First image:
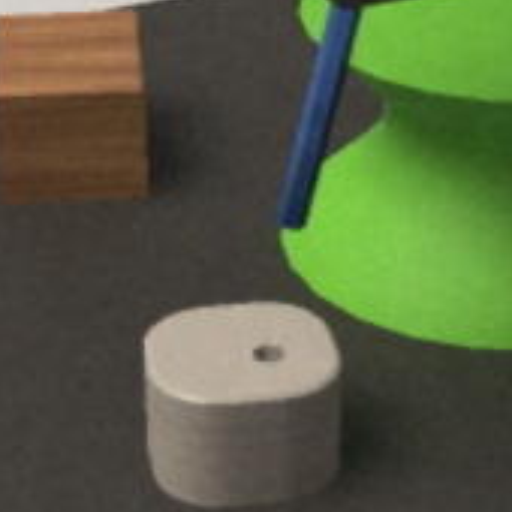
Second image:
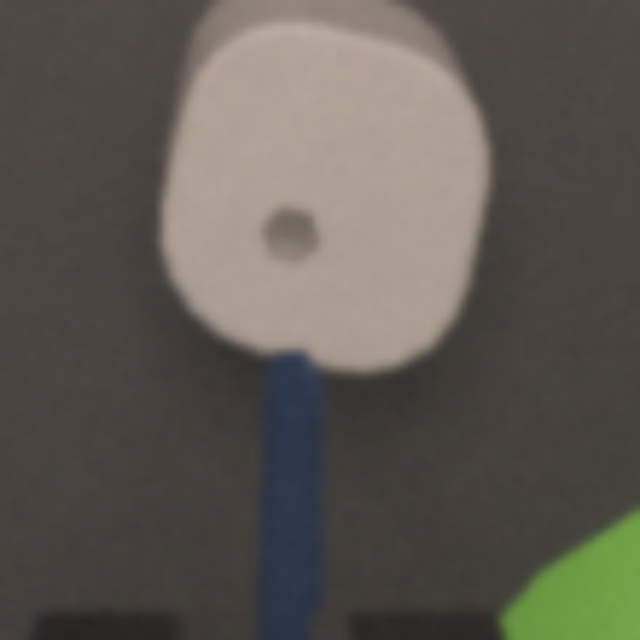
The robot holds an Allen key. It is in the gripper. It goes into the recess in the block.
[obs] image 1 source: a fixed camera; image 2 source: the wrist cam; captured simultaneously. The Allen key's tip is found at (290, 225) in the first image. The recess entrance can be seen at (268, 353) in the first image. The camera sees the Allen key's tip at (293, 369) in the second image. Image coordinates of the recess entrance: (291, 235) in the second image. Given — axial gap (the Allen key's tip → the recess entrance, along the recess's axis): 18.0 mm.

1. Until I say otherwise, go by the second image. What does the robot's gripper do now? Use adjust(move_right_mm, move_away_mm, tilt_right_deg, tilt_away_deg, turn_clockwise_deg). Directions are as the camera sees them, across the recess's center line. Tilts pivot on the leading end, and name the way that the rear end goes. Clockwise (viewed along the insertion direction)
adjust(0.8, -2.6, 4, -13, 15)
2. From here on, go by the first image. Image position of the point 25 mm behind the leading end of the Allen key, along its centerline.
(339, 34)
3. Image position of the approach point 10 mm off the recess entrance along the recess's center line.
(268, 284)
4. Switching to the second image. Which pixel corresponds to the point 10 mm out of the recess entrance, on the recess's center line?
(296, 284)
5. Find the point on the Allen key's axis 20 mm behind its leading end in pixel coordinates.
(289, 585)
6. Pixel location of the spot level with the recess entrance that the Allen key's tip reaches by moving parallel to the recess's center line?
(283, 273)
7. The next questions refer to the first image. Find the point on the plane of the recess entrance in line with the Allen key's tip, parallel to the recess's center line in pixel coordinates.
(290, 351)
